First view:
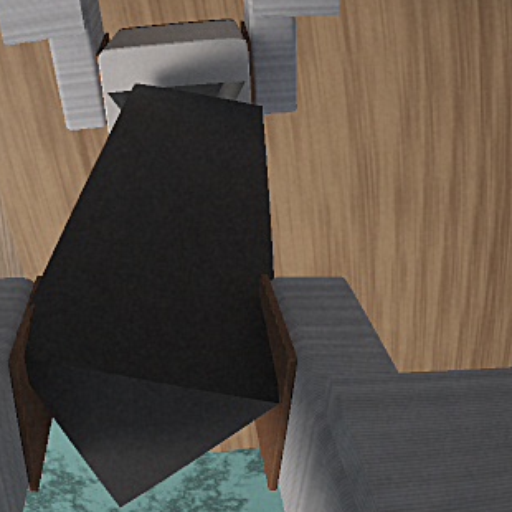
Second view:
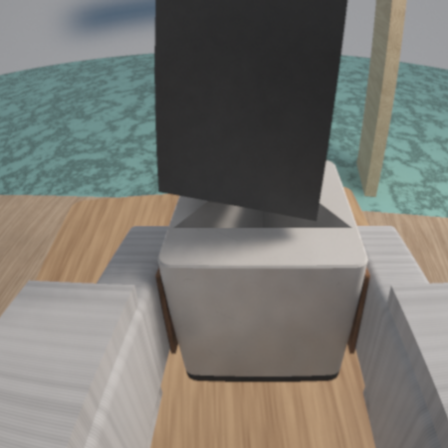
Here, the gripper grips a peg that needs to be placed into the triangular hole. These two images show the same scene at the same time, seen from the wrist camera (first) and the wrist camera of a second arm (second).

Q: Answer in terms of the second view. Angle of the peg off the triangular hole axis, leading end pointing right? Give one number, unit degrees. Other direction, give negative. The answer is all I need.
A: -4
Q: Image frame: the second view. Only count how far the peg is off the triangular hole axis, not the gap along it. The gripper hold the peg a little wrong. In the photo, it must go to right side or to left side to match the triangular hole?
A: Right side
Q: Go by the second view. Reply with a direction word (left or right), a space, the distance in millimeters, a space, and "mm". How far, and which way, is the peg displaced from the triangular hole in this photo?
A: left 4 mm
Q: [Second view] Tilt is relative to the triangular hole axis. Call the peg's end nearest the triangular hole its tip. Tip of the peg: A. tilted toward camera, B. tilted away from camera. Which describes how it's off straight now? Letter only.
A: A
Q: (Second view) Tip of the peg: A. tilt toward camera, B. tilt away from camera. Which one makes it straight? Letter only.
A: B
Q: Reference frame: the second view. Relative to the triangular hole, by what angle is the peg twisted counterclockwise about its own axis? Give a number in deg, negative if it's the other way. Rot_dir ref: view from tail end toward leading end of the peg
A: -14
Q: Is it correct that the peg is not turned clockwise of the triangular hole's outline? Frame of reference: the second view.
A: No
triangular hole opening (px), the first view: [179, 123]
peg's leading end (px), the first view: [192, 127]
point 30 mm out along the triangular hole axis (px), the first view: [177, 162]
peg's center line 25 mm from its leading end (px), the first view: [185, 166]
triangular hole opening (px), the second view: [262, 200]
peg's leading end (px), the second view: [246, 186]
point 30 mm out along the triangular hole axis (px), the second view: [262, 68]
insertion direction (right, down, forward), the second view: [0.00, 0.80, 0.60]
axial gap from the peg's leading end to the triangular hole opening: 4 mm
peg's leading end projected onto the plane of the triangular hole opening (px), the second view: [247, 200]
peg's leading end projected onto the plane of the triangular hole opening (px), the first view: [192, 123]
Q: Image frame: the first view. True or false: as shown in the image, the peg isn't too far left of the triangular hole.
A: True
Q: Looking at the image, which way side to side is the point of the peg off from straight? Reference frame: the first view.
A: Right
